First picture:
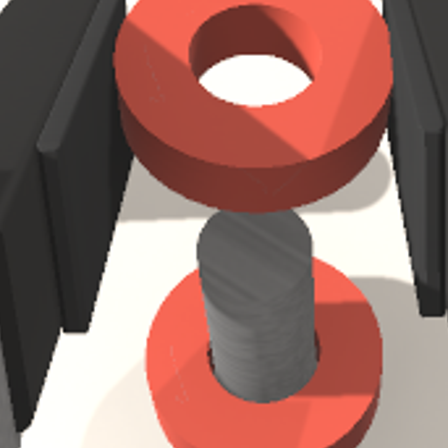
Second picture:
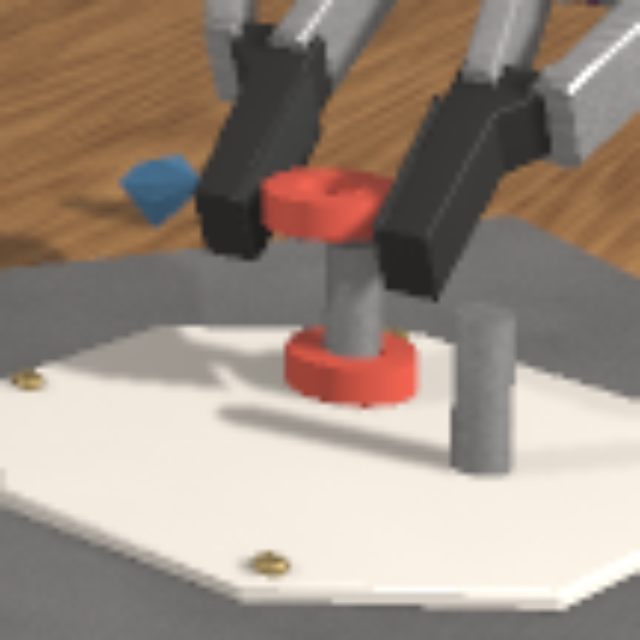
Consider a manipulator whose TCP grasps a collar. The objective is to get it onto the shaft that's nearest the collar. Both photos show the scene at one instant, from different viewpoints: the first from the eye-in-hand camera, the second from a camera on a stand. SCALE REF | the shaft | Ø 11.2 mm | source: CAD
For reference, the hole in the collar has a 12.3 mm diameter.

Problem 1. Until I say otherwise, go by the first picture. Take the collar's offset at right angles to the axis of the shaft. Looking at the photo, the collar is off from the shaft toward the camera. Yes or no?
No

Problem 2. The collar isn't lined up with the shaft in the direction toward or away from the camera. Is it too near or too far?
Too far

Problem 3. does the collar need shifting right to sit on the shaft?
no

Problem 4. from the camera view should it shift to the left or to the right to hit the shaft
to the left

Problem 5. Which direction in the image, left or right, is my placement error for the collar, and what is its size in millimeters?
Right, 1 mm

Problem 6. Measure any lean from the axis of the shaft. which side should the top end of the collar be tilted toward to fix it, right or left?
left

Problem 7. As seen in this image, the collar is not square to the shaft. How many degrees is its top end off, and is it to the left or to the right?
3 degrees, to the right
